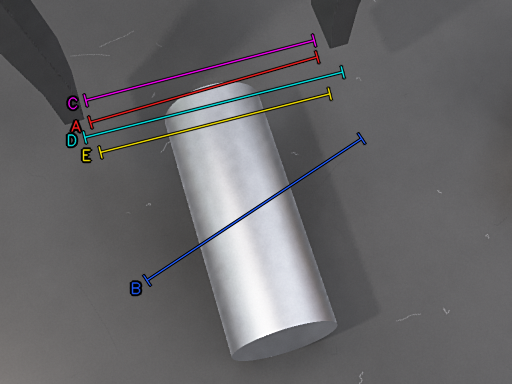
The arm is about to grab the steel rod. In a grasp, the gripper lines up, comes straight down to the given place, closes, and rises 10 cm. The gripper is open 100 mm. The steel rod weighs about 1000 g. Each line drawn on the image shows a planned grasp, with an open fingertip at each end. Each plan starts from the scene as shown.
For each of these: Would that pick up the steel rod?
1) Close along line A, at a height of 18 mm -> No
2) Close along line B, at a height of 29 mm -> No
